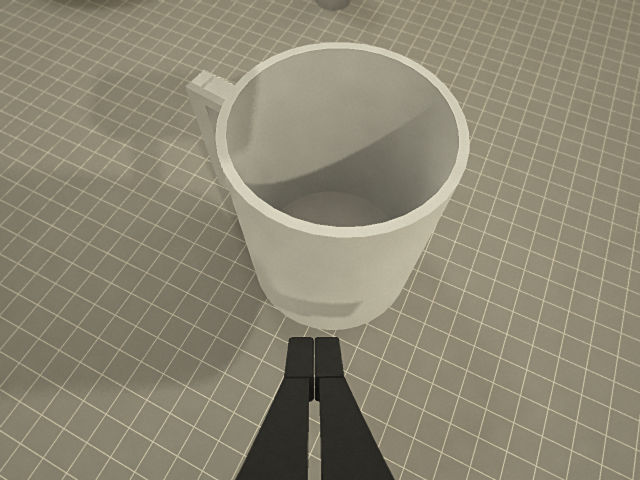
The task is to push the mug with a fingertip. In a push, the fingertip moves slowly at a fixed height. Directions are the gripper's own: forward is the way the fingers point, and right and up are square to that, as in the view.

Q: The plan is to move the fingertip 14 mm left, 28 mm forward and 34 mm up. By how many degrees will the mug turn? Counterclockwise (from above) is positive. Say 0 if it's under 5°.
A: -12
